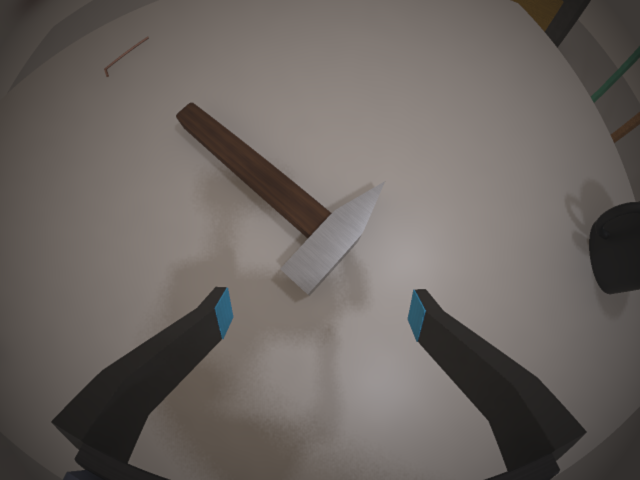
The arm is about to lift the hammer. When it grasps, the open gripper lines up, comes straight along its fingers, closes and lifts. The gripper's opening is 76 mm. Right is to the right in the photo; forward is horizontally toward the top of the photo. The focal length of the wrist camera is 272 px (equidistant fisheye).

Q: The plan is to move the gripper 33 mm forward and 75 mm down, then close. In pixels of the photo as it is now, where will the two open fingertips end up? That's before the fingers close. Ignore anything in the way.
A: (267, 257) and (375, 258)

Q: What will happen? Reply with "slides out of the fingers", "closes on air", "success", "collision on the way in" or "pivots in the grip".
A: success
